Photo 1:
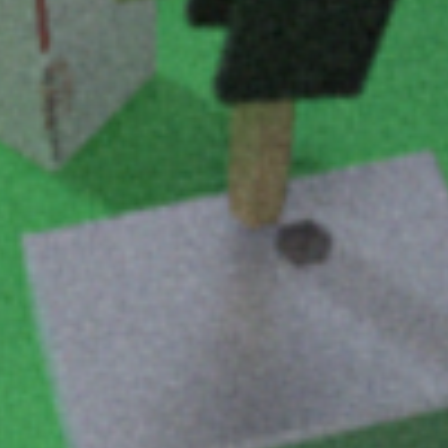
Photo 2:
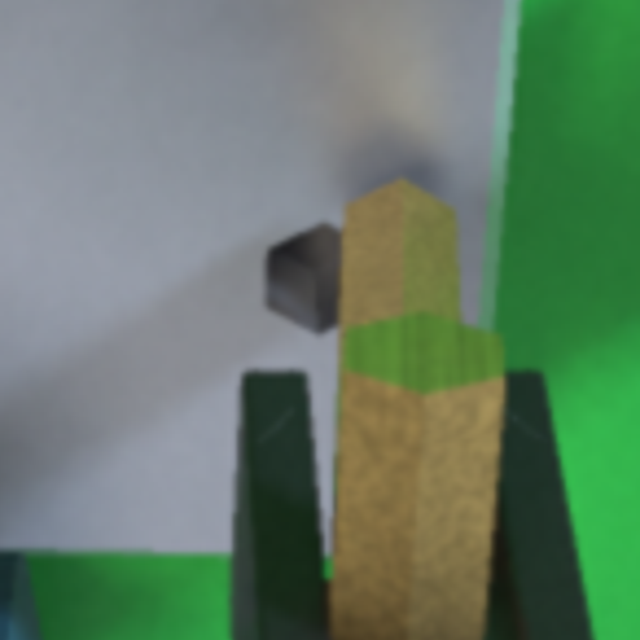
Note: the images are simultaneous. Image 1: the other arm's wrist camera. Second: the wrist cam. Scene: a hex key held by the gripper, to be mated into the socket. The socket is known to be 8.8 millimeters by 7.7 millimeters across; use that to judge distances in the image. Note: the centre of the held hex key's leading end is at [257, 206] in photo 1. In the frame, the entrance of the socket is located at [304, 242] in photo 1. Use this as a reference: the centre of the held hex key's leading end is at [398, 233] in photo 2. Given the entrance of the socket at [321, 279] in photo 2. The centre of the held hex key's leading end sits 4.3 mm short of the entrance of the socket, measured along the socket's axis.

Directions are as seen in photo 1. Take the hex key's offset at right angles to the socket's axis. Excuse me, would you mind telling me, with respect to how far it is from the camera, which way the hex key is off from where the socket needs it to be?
Too far from the camera
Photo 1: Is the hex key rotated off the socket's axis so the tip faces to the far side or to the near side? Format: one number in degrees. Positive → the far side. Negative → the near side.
3
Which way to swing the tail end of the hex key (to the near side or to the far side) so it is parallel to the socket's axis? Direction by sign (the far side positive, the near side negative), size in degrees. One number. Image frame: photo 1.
3
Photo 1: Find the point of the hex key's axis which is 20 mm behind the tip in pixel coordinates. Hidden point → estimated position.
[263, 119]
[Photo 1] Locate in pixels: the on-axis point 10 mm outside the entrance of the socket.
[309, 199]
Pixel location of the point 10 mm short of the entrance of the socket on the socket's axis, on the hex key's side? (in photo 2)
[326, 347]
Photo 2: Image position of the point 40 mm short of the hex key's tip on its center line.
[399, 544]
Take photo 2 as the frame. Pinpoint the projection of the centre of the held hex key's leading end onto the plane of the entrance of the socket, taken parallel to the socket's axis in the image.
[394, 205]
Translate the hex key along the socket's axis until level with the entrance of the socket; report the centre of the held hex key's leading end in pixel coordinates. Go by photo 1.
[255, 225]
